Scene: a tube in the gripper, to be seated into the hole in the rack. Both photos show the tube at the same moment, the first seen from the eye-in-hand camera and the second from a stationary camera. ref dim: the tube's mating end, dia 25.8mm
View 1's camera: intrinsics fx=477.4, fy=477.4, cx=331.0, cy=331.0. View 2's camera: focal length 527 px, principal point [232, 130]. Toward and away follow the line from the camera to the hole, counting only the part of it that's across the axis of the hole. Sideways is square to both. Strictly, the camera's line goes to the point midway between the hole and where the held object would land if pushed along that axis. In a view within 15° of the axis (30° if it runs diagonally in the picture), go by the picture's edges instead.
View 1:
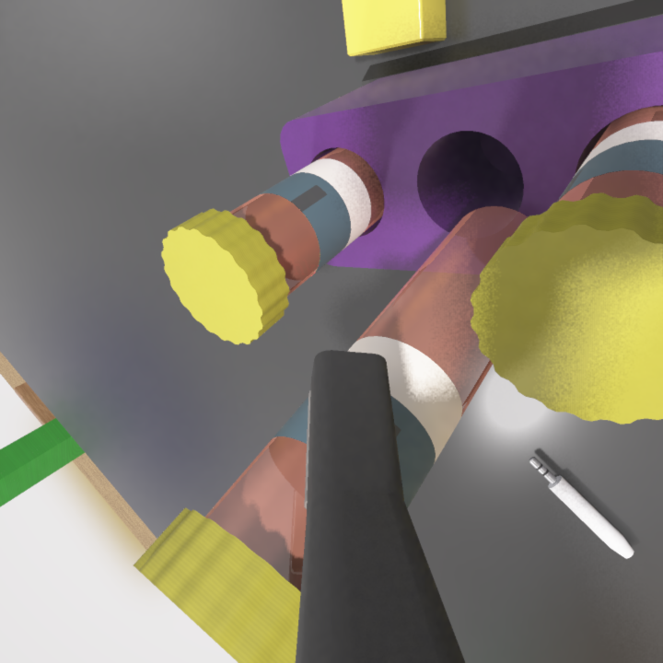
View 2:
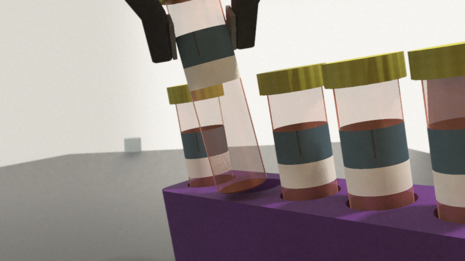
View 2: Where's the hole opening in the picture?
[255, 185]
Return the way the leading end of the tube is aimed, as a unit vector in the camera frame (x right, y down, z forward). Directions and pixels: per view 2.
[0.26, 0.96, 0.13]
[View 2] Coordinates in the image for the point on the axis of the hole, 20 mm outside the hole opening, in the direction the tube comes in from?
[249, 149]
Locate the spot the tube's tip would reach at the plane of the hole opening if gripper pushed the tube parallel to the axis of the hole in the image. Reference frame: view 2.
[244, 195]
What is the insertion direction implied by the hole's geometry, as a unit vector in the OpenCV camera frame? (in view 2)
[0.17, 0.98, 0.11]
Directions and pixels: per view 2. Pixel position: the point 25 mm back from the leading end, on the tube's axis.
[229, 137]
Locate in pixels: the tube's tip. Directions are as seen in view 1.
[500, 249]
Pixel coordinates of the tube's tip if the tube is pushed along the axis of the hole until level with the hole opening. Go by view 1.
[506, 241]
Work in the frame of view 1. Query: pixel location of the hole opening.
[467, 187]
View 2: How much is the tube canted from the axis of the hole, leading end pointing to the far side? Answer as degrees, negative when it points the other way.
1
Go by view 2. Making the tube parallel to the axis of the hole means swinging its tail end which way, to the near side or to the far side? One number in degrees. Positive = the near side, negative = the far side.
-1
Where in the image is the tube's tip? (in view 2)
[242, 185]
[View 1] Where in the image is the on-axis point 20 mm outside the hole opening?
[434, 219]
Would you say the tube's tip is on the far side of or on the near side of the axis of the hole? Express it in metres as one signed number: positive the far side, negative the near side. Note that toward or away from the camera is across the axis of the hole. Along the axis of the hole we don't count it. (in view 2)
-0.0166
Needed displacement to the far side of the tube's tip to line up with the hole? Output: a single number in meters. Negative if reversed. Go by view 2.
0.0166
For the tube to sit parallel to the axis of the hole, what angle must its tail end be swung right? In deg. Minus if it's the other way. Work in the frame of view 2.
5
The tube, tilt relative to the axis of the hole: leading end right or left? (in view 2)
Right
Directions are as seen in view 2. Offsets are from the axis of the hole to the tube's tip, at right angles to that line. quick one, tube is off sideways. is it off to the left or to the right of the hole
to the left
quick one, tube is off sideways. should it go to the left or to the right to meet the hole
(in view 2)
to the right
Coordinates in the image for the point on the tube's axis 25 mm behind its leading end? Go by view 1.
[459, 306]
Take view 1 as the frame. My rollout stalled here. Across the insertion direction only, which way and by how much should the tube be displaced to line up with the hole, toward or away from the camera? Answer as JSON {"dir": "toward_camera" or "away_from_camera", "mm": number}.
{"dir": "toward_camera", "mm": 4.8}
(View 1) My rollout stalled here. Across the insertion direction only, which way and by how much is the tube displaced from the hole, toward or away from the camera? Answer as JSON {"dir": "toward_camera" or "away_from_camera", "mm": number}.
{"dir": "away_from_camera", "mm": 4.8}
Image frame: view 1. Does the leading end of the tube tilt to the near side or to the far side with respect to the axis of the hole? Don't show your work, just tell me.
Near side
